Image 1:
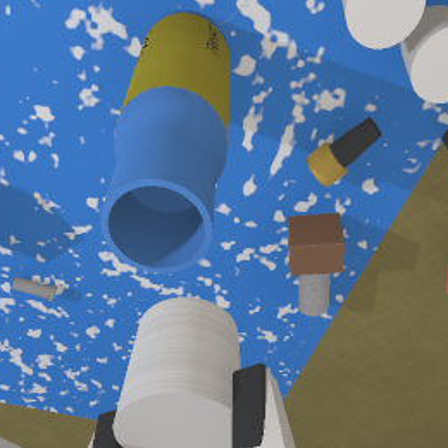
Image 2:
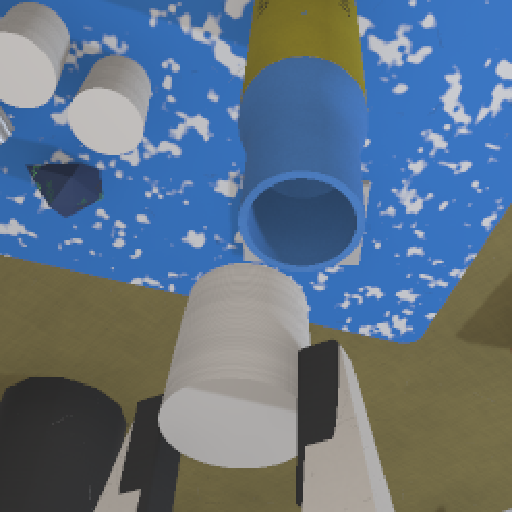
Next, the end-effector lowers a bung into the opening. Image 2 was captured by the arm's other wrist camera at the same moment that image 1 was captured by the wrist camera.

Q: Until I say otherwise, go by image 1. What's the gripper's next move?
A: Move the bung 11.0 mm left and 3.9 mm to the near side. Then push it straight in.
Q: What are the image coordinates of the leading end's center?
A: (188, 334)
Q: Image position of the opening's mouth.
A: (156, 229)
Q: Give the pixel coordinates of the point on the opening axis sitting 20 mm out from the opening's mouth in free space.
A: (148, 278)
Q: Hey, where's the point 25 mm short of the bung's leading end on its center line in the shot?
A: (180, 423)
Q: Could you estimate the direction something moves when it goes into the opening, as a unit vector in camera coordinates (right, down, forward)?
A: [0.02, -0.74, 0.67]
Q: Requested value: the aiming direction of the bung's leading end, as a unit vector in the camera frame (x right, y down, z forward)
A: [0.02, -0.74, 0.67]
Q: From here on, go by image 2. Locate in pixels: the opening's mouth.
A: (301, 225)
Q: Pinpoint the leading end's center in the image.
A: (247, 307)
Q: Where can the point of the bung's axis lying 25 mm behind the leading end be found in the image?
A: (238, 414)
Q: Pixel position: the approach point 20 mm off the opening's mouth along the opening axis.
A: (301, 284)
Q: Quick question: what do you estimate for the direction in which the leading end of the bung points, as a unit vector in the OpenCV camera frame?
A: [0.02, -0.74, 0.67]
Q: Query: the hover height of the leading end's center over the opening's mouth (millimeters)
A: 32.7 mm
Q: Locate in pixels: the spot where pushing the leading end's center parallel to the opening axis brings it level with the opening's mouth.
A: (256, 204)
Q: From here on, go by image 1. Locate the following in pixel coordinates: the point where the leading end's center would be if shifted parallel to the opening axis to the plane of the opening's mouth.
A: (196, 248)
